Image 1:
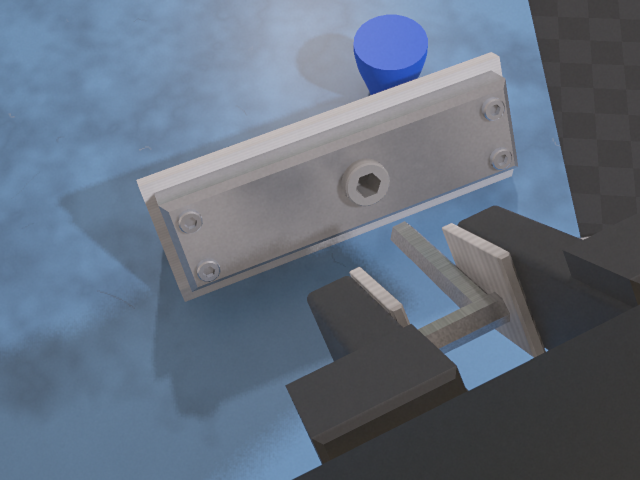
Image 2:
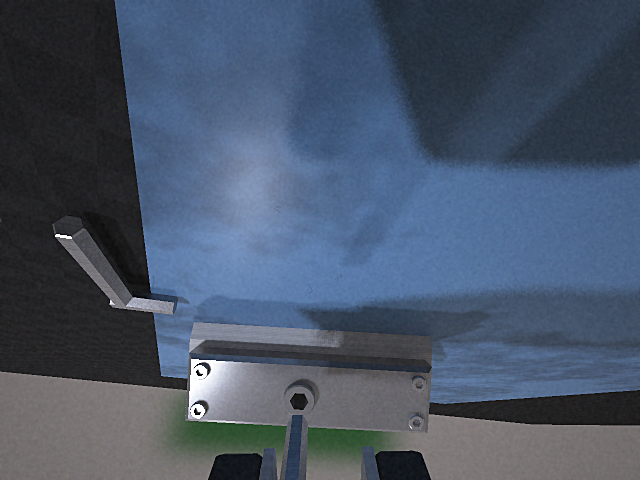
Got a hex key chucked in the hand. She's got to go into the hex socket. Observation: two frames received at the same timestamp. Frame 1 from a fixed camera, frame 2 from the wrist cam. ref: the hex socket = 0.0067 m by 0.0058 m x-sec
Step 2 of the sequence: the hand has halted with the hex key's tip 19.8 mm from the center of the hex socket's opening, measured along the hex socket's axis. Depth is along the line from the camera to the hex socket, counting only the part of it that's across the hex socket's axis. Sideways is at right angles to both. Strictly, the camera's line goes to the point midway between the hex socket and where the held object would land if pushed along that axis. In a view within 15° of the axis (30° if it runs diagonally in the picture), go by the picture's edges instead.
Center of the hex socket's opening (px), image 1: (368, 185)
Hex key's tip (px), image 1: (401, 233)
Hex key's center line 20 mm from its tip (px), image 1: (437, 266)
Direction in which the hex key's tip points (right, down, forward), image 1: [-0.27, -0.34, 0.90]
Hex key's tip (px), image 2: (297, 422)
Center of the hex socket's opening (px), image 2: (299, 401)
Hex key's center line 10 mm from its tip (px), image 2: (295, 447)
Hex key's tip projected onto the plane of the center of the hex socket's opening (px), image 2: (300, 391)
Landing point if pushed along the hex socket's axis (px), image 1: (370, 198)

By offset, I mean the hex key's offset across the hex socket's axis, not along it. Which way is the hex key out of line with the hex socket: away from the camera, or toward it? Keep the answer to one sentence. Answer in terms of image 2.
It is out of line toward the camera.

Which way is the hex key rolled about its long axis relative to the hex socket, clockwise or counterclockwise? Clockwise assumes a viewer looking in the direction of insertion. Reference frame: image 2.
Counterclockwise

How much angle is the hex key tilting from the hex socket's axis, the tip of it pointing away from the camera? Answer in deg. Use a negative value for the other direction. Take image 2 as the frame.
-6

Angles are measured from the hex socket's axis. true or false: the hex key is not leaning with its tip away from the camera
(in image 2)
true
